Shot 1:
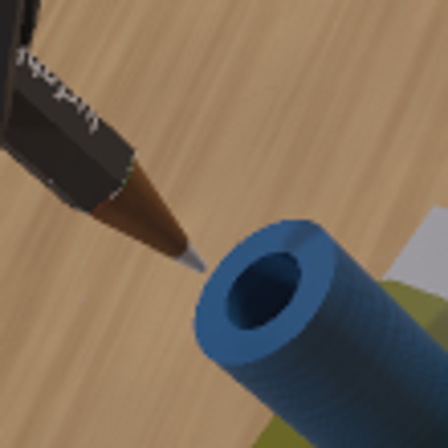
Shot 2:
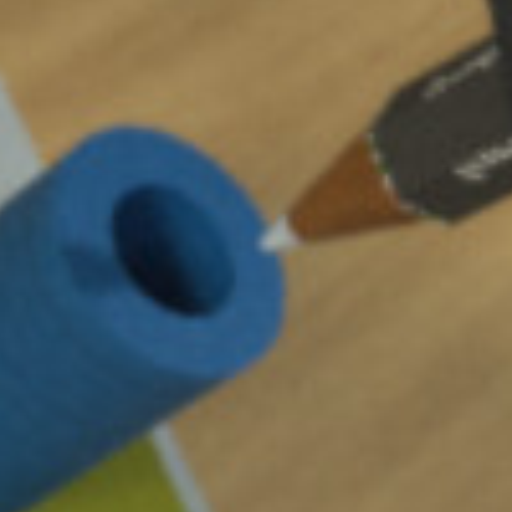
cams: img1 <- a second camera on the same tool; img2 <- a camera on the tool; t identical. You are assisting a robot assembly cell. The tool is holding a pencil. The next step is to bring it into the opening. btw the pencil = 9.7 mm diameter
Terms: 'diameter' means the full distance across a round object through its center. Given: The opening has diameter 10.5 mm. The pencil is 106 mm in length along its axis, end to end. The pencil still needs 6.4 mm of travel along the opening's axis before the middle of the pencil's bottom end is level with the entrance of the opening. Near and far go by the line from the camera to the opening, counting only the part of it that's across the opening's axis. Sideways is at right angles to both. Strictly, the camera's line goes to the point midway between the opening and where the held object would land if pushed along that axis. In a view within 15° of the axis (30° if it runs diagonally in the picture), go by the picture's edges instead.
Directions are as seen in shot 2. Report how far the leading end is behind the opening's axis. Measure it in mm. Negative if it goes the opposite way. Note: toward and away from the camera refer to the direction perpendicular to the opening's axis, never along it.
1.3
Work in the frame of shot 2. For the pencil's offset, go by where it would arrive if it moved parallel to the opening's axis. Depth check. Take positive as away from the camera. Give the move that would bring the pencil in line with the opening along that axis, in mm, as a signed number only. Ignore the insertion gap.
-1.3
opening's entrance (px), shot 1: [262, 290]
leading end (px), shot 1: [203, 269]
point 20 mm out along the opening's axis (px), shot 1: [153, 191]
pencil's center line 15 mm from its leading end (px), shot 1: [115, 191]
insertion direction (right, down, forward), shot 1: [0.67, 0.47, 0.58]
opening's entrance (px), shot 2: [174, 250]
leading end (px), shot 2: [265, 244]
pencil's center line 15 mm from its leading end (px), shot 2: [403, 169]
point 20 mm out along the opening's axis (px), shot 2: [345, 127]
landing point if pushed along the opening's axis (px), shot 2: [212, 281]
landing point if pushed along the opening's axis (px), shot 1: [237, 299]
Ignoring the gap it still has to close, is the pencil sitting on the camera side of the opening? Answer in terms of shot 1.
No
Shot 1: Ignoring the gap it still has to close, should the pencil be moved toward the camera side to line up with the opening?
Yes
